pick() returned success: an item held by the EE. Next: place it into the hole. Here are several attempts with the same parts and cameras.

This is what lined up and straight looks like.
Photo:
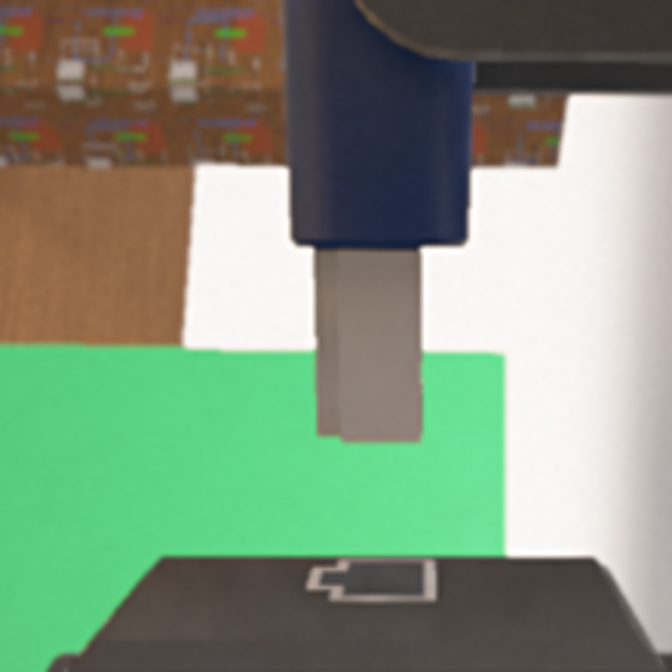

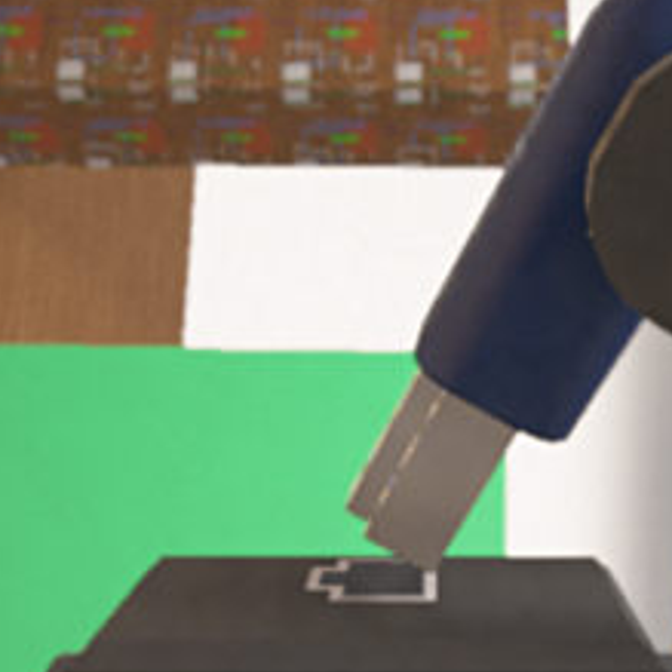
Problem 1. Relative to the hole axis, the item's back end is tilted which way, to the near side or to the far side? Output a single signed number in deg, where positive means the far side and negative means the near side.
-13
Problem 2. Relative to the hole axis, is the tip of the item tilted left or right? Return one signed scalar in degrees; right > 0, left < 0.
-28

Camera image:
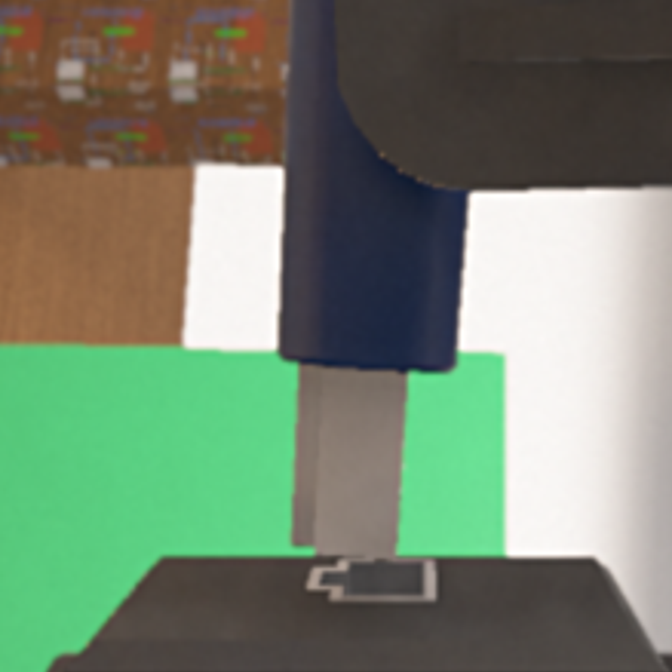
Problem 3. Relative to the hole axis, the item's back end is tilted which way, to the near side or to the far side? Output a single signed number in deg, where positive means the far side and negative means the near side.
2
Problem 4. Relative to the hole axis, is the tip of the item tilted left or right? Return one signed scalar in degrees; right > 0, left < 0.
-4

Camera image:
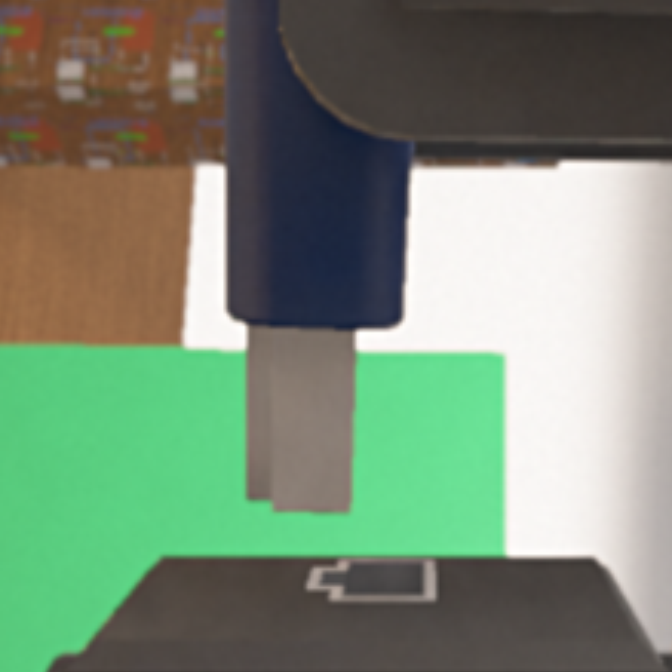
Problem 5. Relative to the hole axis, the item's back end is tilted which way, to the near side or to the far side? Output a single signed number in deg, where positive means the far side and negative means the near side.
-3
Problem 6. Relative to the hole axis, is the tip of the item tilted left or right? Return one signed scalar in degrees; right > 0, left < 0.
-3

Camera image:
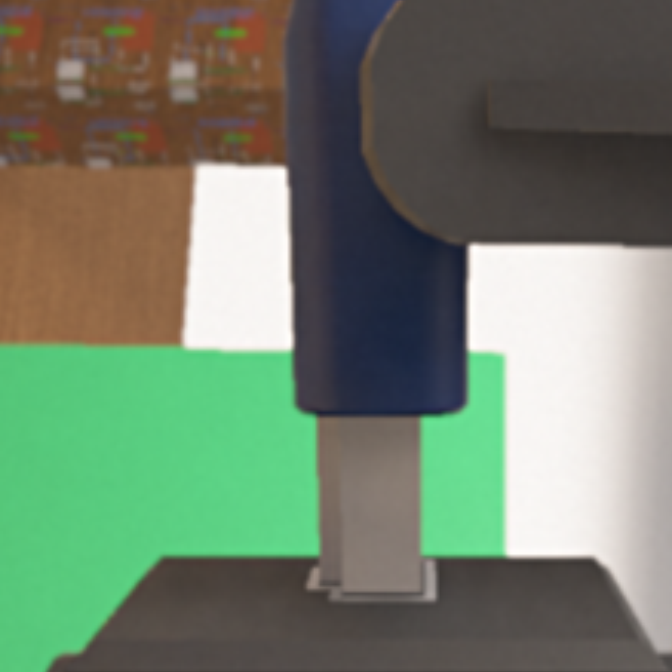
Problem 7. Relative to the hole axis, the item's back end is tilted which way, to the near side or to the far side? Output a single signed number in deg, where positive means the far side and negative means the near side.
0
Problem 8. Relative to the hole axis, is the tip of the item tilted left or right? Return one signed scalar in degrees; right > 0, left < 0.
0

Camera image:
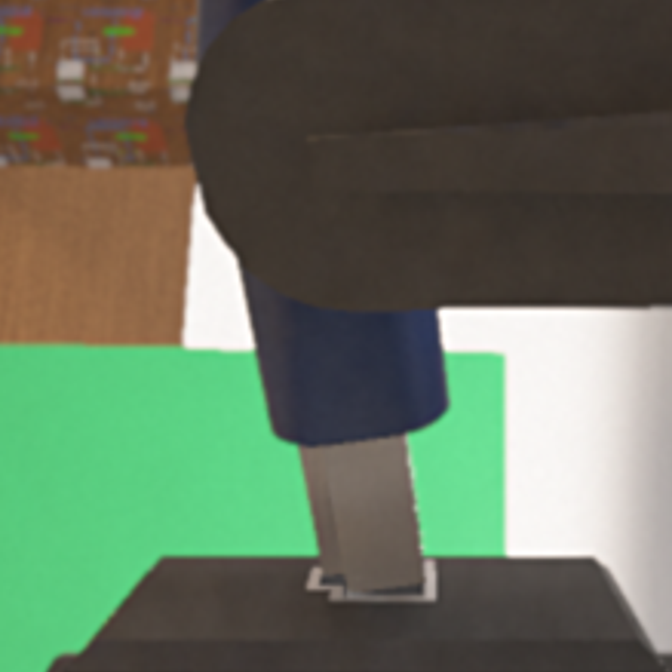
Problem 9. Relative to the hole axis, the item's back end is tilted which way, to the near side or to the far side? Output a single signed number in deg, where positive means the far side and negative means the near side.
-17
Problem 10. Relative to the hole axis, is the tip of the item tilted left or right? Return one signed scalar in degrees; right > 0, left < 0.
7

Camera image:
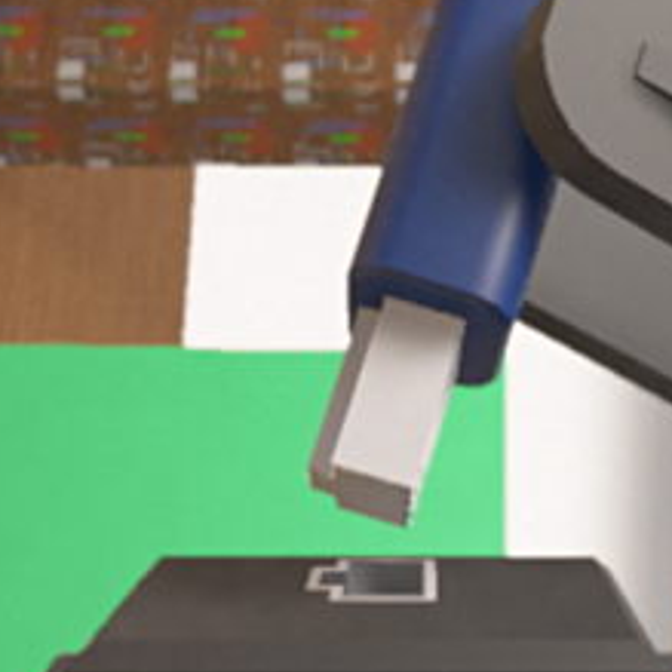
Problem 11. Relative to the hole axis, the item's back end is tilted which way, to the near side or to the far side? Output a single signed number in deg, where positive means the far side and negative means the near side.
28
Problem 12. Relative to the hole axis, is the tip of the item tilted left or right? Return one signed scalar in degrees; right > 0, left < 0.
-18

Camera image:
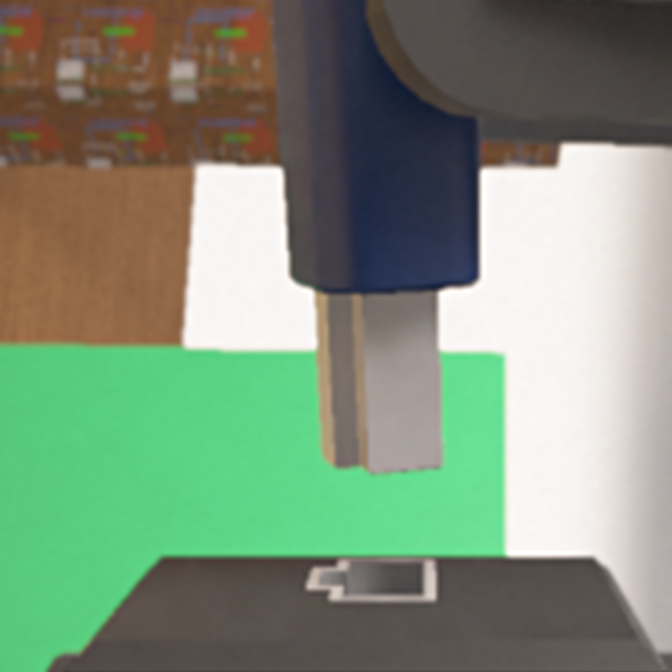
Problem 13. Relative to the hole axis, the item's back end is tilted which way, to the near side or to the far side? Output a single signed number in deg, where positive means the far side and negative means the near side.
-2
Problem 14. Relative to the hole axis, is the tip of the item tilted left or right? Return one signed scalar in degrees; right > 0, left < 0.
2
